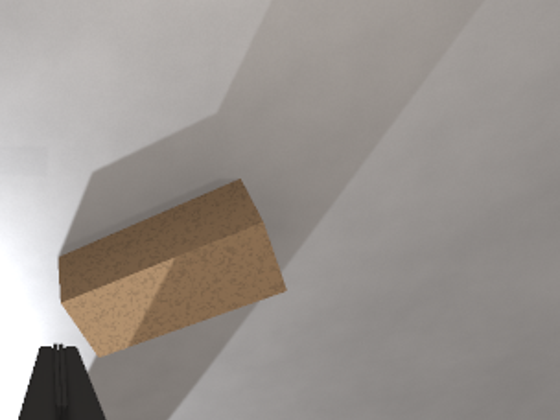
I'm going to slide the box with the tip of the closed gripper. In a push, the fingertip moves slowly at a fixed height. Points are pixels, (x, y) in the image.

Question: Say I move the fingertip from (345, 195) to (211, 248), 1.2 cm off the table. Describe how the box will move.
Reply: It slides along with almost no turn.
